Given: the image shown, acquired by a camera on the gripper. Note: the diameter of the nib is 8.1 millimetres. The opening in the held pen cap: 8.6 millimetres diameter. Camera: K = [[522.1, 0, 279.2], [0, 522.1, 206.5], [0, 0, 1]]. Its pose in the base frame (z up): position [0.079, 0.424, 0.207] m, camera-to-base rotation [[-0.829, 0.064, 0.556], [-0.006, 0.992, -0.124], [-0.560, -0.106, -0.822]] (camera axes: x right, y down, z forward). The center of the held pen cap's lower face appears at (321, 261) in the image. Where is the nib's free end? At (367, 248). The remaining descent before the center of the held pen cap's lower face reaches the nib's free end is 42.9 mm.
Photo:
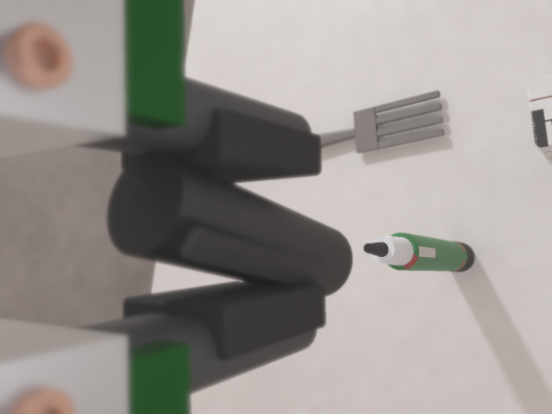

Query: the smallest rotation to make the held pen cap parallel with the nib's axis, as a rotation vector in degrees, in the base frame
[-8, 0, 0]
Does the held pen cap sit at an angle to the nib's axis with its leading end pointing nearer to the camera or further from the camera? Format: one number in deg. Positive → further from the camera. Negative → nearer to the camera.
-1
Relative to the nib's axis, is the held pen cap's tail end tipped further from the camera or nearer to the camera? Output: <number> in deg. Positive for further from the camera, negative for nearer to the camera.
1
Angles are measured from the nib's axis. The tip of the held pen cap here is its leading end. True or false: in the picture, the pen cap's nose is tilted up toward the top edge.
False
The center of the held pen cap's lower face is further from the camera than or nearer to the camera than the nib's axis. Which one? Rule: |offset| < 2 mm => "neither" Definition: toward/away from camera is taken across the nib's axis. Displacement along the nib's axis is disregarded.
nearer
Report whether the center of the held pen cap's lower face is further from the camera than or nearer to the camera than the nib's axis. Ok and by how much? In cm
1.12 cm nearer
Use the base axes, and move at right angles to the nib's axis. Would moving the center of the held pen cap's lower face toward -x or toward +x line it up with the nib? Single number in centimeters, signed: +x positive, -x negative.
1.09
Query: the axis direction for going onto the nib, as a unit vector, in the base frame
[0.00, 0.00, -1.00]
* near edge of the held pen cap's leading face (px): (353, 264)
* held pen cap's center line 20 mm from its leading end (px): (252, 238)
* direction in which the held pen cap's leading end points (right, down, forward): [0.56, 0.25, 0.79]
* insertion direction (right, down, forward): [0.56, 0.11, 0.82]
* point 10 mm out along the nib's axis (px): (349, 246)
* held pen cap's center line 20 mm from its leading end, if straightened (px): (251, 259)
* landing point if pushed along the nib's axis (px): (409, 265)
